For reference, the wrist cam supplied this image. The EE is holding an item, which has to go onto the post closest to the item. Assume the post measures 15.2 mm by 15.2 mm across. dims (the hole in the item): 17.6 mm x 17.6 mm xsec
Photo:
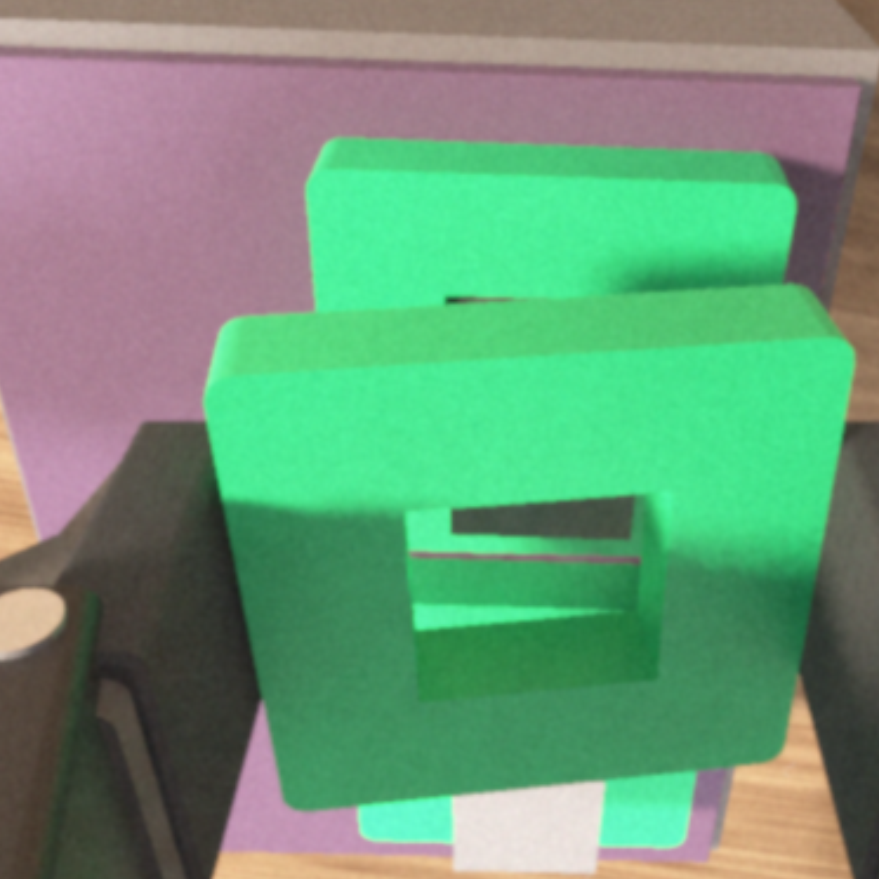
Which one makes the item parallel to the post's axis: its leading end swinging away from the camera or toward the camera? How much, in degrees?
toward, 0.4°
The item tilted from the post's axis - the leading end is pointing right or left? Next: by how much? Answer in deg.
left, 7.2°
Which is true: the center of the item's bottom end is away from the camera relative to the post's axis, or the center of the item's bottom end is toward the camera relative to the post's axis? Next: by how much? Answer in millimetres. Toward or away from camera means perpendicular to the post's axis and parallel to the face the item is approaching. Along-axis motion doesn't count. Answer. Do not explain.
away, 1 mm
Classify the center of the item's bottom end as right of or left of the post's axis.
left
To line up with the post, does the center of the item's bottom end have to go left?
no
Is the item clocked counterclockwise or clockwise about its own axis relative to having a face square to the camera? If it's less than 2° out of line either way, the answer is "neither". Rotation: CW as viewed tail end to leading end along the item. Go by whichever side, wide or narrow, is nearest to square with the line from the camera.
clockwise
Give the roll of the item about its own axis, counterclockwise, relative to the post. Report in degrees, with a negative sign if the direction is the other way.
2.1
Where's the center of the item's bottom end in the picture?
(527, 533)
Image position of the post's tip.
(544, 465)
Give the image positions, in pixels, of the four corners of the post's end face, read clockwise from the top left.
(448, 382), (647, 388), (630, 540), (450, 535)
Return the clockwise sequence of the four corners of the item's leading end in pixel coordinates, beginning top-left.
(214, 316), (818, 280), (755, 691), (291, 737)
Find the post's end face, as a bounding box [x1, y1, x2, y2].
[448, 382, 647, 540]
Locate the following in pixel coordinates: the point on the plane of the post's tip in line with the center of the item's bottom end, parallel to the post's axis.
(528, 470)
